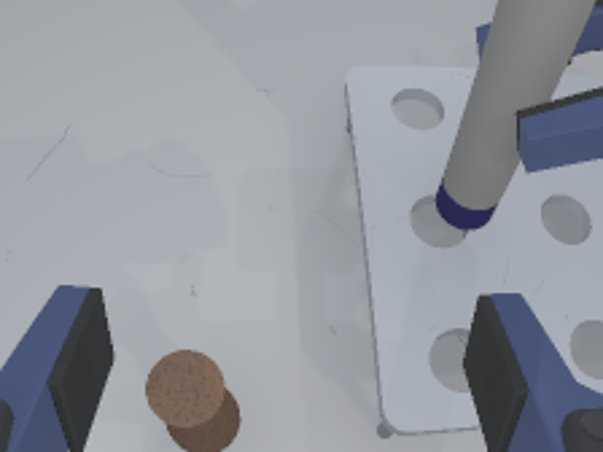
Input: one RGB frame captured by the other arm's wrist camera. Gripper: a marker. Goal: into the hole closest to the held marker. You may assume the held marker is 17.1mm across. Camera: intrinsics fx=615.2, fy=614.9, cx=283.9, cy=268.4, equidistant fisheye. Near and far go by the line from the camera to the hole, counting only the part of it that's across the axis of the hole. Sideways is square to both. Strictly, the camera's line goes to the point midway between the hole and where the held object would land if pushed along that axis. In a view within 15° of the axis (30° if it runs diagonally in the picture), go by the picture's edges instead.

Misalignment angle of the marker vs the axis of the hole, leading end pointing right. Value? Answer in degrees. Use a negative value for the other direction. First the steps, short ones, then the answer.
Leading end at (463, 205)
50 mm back along its center line: (511, 91)
If it were straight, that would be at (521, 91)
The difference has a component of 9.2 px left
At about 4.57 px/mm, that's 9.2 / 4.57 = 2.0 mm
Its rear end leans asin(2.0 / 50) = 2° that way, so its leading end points right
Answer: 2
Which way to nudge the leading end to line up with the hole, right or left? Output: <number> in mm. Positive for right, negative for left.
-4.3
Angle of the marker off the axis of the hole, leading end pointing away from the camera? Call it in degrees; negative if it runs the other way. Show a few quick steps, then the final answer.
If it were straight, the marker would be seen about 35° from end-on
It's seen about 33° from end-on
Its rear end leans 35 - 33 = 2° toward the camera, so its leading end points away from the camera
Answer: 2
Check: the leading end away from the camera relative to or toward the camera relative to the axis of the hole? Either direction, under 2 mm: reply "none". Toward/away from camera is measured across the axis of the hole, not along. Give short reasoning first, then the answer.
Leading end at (463, 205), hole at (439, 220)
Gap along the axis ≈ 7.0 mm
Pushed straight in, it lands at (457, 217)
Its miss has a component of 11.1 px away from the camera
Scale that way ≈ 2.85 px/mm
Offset = 11.1 / 2.85 = 3.9 mm
Answer: away
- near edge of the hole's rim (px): (427, 244)
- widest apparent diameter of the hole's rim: 61 px
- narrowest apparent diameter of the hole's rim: 51 px
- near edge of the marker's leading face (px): (454, 225)
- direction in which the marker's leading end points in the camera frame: [0.04, 0.41, 0.91]
